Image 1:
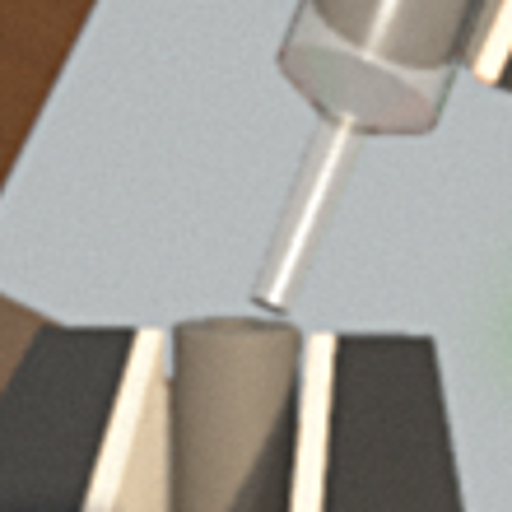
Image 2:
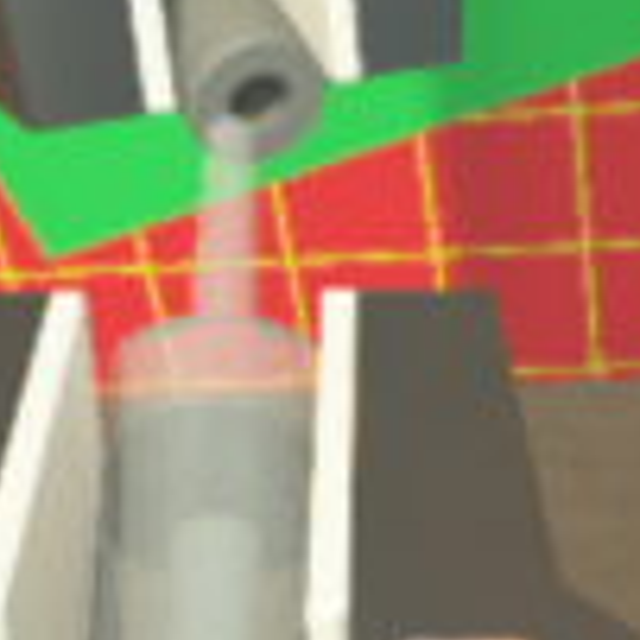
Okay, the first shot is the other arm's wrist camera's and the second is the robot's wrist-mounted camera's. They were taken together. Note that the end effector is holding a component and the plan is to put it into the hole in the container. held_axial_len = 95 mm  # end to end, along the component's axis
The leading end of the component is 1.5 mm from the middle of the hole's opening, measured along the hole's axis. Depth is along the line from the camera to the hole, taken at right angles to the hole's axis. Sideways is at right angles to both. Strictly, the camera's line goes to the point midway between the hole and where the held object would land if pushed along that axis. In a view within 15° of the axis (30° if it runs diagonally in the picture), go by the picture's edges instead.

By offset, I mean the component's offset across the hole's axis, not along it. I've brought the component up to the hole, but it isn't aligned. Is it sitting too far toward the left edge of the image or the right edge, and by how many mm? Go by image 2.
The left edge, 2.9 mm

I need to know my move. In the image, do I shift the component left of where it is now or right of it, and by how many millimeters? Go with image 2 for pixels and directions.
Right of it, 2.9 mm

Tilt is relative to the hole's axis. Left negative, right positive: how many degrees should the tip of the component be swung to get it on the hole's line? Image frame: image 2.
-27°

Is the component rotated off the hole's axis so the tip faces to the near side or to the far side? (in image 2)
near side

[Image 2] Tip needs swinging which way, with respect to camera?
Away from the camera.
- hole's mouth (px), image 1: (236, 324)
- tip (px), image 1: (269, 306)
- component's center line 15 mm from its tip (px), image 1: (333, 149)
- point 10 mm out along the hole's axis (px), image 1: (236, 205)
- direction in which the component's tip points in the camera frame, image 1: [-0.36, 0.93, -0.10]
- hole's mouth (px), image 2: (259, 103)
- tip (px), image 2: (231, 133)
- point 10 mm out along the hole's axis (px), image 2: (306, 176)
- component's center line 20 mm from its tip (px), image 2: (222, 366)
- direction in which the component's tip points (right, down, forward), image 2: [-0.02, -0.89, 0.46]
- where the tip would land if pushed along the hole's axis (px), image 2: (225, 122)
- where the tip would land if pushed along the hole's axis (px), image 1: (269, 323)
